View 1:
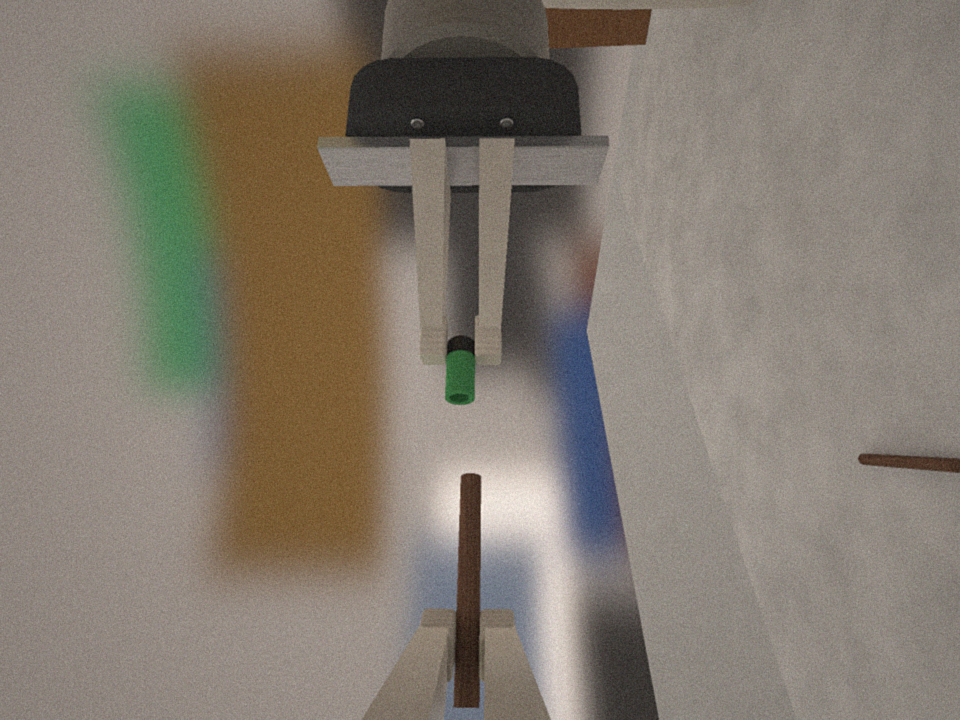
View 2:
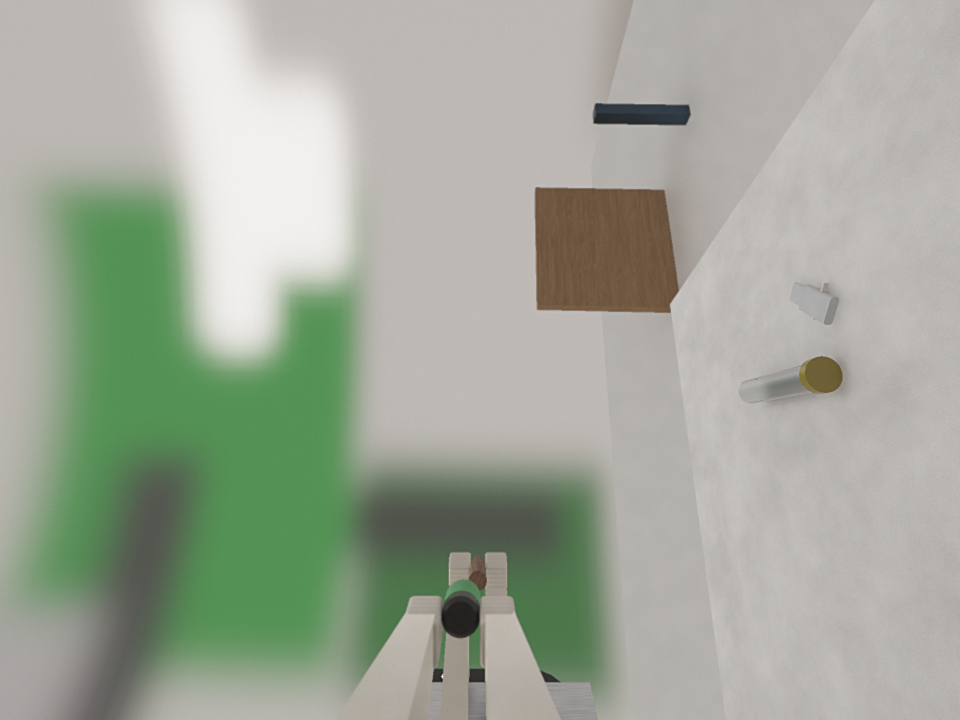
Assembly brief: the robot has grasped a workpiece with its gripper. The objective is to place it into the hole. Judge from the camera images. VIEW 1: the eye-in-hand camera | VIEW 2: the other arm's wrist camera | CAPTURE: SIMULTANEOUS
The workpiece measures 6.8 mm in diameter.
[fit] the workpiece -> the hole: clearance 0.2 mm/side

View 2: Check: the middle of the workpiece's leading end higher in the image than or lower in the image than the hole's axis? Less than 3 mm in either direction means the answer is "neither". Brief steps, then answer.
Tip at (477, 580), hole at (463, 597)
Gap along the axis ≈ 28.4 mm
Pushed straight in, it lands at (477, 598)
Its miss has a component of 1.6 px toward the bottom of the picture
Scale that way ≈ 3.46 px/mm
Offset = 1.6 / 3.46 = 0.5 mm
Answer: neither
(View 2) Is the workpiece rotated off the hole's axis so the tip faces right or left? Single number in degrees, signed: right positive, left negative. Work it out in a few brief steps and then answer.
Tip at (477, 580)
50 mm back along its center line: (478, 566)
If it were straight, that would be at (478, 559)
The difference has a component of 0.1 px left
At about 2.19 px/mm, that's 0.1 / 2.19 = 0.0 mm
Its rear end leans asin(0.0 / 50) = 0° that way
Answer: 0
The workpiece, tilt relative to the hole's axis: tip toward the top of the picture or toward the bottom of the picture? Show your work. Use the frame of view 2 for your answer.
Tip at (477, 580)
50 mm back along its center line: (478, 566)
If it were straight, that would be at (478, 559)
The difference has a component of 7.0 px toward the bottom of the picture
At about 2.32 px/mm, that's 7.0 / 2.32 = 3.0 mm
Its rear end leans asin(3.0 / 50) = 3° that way, so its tip points toward the top of the picture
Answer: Up
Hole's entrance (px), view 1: (459, 398)
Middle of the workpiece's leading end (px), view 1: (470, 476)
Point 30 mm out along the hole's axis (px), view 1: (457, 482)
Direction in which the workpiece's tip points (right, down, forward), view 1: [0.01, -0.82, 0.57]
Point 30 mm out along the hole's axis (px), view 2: (465, 578)
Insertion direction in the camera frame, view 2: [0.00, -0.22, -0.98]
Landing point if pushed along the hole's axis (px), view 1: (472, 397)
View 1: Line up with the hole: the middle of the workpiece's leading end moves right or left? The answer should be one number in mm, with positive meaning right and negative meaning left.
-4.3
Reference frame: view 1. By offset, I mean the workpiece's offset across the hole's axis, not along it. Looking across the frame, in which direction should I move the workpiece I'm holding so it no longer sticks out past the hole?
To the left.
